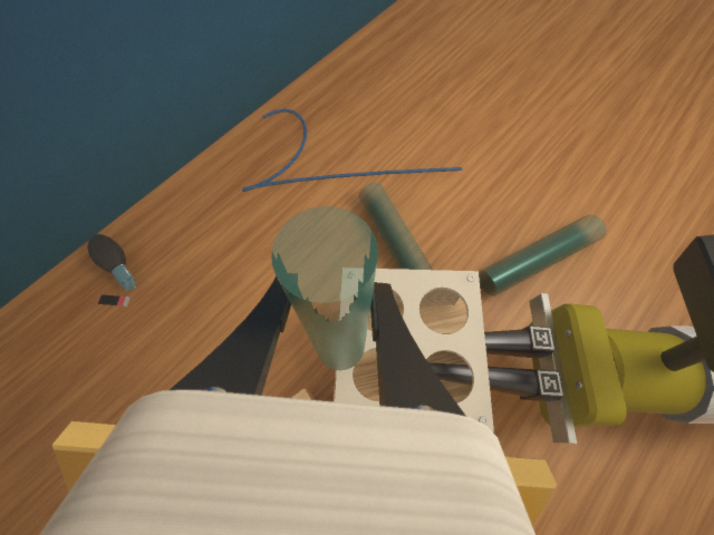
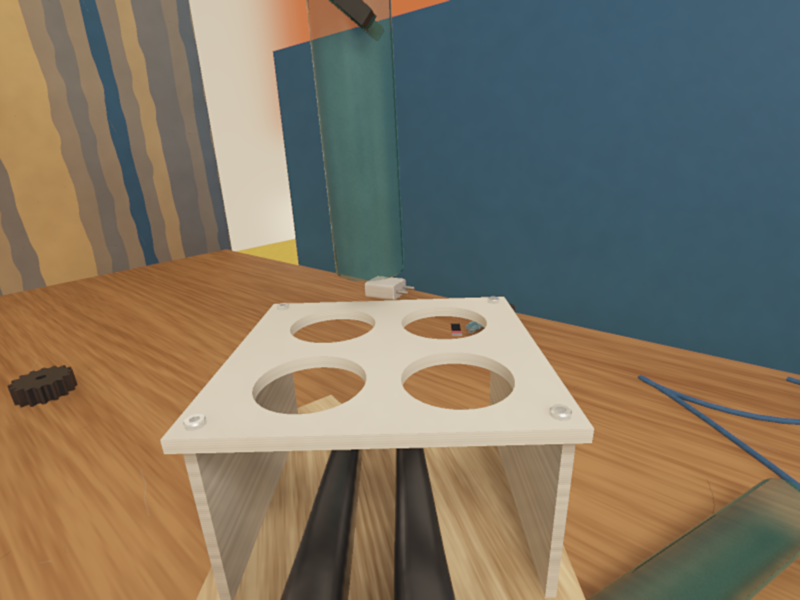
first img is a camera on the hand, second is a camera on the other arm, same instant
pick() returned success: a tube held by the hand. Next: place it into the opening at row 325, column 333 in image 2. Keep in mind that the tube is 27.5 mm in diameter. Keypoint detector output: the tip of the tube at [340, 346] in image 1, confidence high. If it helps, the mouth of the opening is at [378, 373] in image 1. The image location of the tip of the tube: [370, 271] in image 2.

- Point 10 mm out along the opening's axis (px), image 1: [379, 371]
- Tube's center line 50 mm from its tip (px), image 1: [337, 325]
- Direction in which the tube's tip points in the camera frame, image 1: [-0.01, 0.38, 0.92]
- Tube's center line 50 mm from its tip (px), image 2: [359, 139]
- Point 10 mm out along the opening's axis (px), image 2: [330, 299]
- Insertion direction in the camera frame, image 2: [0.03, 0.94, 0.34]
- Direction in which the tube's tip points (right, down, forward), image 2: [0.05, 0.93, 0.37]
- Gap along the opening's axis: 14 mm
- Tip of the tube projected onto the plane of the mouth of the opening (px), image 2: [372, 303]
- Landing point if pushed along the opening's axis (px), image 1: [342, 350]
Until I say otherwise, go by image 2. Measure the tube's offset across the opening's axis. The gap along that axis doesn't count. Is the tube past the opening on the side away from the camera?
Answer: Yes
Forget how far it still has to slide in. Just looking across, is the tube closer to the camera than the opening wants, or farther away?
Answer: farther away
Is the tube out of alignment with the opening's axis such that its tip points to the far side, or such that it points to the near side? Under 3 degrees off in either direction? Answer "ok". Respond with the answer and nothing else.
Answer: ok
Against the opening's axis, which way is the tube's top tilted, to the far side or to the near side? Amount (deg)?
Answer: Near side, 2 degrees
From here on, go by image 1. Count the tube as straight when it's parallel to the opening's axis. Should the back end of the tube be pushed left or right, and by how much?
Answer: Left, 2°
